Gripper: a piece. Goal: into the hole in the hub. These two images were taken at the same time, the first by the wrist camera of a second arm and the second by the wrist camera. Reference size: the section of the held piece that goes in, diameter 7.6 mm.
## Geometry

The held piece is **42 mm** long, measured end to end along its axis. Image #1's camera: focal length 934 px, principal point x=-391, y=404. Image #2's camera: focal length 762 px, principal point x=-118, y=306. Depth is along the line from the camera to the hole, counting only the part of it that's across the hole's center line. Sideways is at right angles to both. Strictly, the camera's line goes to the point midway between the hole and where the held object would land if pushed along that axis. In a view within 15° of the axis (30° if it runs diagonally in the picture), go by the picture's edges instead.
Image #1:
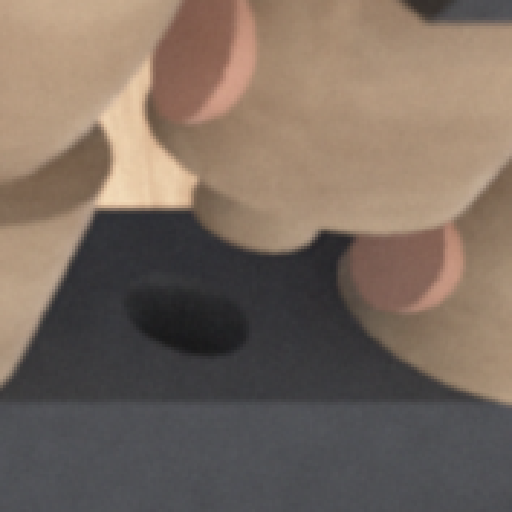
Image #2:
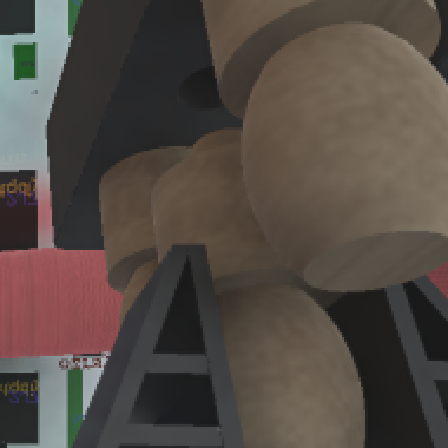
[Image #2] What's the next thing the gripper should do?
It's lined up and straight, so guide it straight in.
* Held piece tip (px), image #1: x=249, y=214
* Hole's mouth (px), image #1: x=184, y=313
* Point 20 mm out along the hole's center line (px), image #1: x=354, y=58
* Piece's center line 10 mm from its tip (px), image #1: x=342, y=74
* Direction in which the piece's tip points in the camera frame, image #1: [0.00, 0.64, 0.77]
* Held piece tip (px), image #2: x=223, y=146
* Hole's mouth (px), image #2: x=212, y=88
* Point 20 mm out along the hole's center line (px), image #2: x=238, y=224
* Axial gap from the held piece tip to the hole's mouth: 9.0 mm
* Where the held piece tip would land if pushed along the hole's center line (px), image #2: x=212, y=88
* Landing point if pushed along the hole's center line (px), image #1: x=184, y=312
